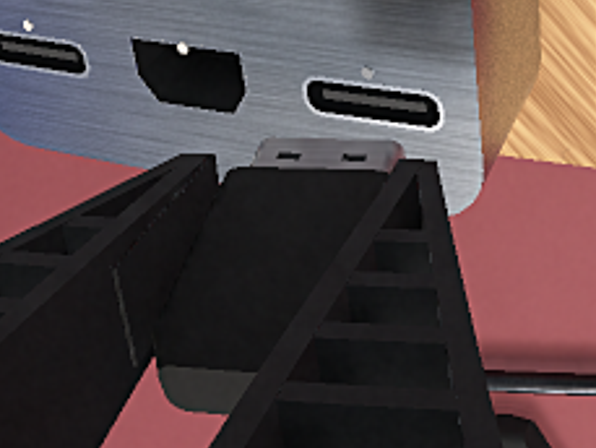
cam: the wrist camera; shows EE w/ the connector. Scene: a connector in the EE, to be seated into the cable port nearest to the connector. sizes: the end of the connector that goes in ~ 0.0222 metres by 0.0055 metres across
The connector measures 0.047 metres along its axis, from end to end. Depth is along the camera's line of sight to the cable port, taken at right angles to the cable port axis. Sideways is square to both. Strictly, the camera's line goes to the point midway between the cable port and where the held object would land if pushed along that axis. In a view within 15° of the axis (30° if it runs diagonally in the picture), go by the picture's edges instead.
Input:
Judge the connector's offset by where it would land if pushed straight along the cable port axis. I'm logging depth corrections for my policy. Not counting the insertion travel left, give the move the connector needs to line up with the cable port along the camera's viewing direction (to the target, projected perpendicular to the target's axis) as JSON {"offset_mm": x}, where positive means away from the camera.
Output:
{"offset_mm": 2.0}
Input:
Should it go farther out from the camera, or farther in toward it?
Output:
Farther out from the camera, 2.0 mm.
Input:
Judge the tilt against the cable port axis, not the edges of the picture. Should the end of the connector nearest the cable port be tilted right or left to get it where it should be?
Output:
right
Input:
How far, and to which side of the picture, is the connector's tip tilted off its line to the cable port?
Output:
9° to the left
